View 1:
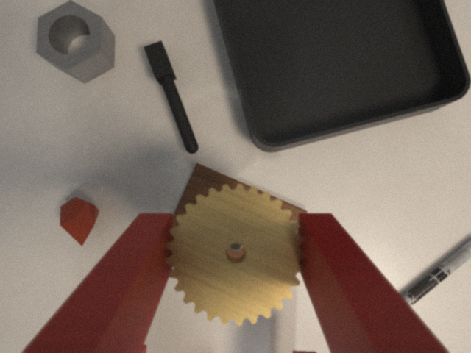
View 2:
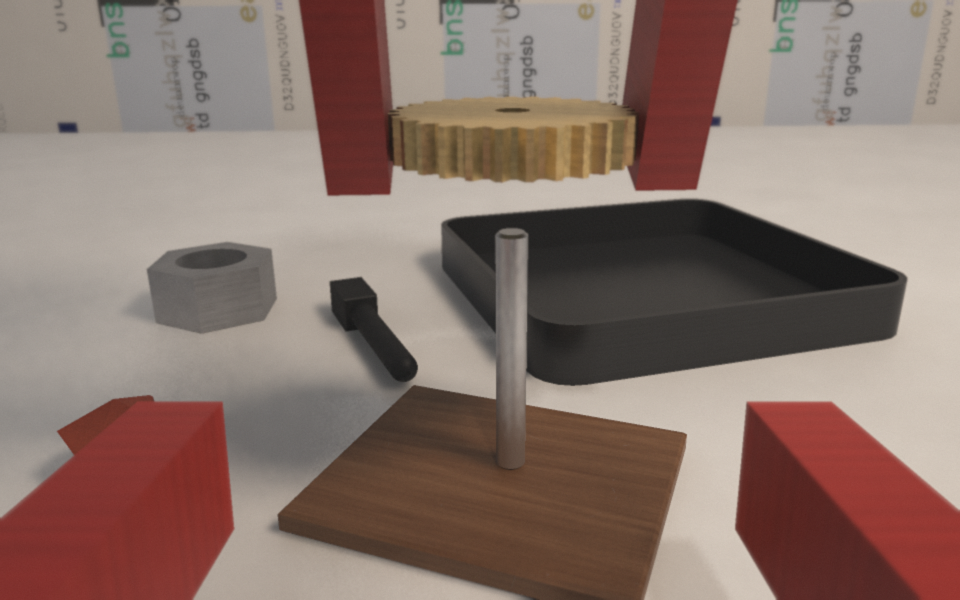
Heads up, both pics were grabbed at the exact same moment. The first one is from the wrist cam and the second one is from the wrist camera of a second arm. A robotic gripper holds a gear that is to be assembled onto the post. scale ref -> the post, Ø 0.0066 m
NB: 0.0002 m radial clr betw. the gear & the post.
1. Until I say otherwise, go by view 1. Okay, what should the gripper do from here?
It's lined up and straight, so guide it straight on.
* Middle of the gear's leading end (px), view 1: (235, 249)
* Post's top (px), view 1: (235, 243)
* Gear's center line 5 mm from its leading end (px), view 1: (235, 251)
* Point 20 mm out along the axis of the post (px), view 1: (235, 251)
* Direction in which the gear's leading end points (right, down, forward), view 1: [0.00, 0.08, 1.00]
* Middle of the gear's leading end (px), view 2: (512, 156)
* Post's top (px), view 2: (511, 231)
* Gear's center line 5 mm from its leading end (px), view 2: (512, 130)
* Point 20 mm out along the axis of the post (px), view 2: (512, 132)
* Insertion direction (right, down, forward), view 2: [0.01, 0.94, 0.35]
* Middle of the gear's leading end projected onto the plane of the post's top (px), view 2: (511, 231)
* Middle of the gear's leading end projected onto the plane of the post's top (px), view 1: (235, 243)
